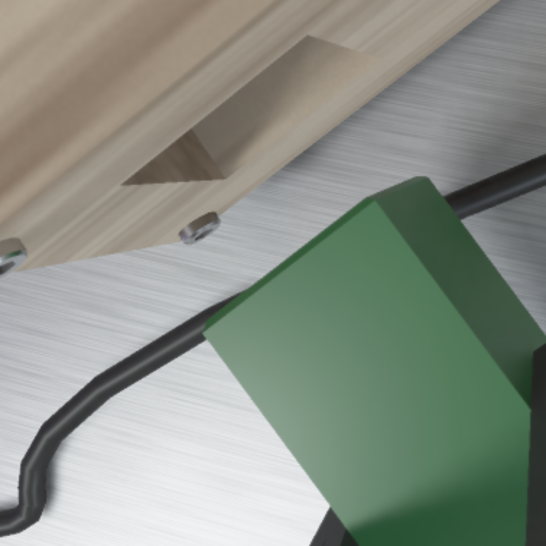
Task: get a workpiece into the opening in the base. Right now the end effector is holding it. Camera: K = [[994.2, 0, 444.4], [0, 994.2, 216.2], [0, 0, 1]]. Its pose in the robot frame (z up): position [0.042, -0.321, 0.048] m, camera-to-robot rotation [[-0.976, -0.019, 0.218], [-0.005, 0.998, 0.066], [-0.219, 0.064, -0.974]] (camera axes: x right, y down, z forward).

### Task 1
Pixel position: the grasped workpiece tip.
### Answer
[319, 242]
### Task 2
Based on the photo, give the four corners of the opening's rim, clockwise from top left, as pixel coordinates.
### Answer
[118, 186], [307, 34], [380, 58], [225, 179]
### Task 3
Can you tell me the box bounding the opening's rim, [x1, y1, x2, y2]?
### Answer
[118, 34, 380, 186]
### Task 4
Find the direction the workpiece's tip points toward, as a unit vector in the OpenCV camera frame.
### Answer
[-0.60, -0.80, 0.01]
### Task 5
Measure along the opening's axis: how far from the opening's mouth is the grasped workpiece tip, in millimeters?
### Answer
17.2 mm
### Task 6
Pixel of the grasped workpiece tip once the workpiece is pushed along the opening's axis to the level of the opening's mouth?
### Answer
[244, 133]
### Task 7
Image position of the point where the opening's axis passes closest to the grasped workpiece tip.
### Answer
[337, 227]
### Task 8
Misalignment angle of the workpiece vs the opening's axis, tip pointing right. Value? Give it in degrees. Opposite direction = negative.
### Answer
-2
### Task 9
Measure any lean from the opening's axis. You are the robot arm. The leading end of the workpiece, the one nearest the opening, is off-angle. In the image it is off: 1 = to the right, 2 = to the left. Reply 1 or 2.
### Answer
2
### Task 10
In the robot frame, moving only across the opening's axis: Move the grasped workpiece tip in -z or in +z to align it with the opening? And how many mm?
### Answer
1.5 mm +z
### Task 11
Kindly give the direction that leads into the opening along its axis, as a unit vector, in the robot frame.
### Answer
[0.59, -0.81, 0.00]
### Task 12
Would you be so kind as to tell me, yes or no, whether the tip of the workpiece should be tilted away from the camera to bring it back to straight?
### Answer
Yes
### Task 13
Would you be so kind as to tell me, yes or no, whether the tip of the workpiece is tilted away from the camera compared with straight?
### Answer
No
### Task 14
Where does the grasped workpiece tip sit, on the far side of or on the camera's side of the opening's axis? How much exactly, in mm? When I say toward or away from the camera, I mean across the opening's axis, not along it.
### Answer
2.6 mm to the far side
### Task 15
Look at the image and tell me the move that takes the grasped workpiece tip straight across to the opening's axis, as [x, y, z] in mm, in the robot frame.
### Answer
[-2.9, -2.1, 1.5]
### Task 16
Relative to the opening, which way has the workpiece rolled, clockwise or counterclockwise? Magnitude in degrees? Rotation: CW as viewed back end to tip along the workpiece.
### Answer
2° counterclockwise
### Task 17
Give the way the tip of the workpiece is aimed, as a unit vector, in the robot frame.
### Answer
[0.60, -0.80, 0.07]
